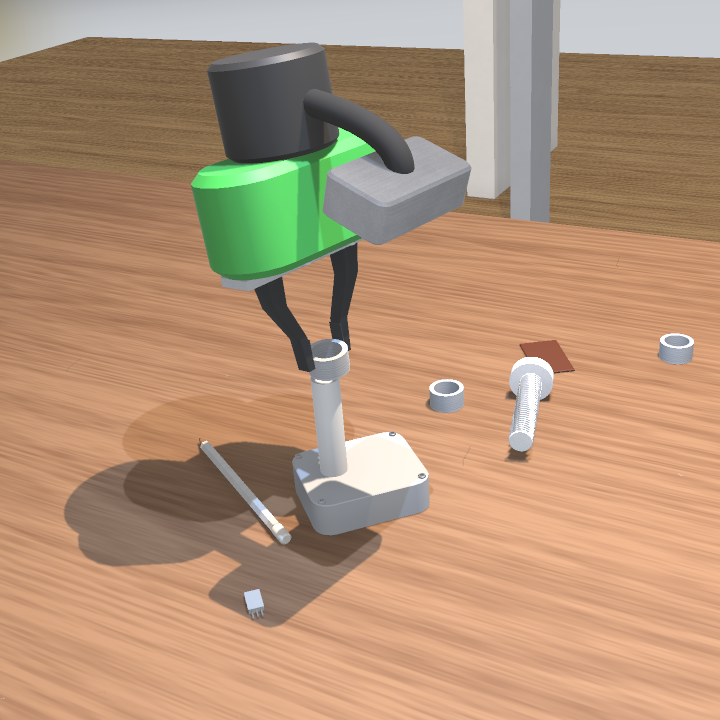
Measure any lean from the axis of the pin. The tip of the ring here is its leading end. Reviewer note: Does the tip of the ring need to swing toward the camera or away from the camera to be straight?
The tip needs to swing 4° toward the camera.

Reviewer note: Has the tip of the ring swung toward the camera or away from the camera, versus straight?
The tip has swung 4° away from the camera.

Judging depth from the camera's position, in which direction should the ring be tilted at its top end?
Away from the camera's position

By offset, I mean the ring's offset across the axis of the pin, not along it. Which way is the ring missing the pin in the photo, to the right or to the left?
It's missing it to the right.
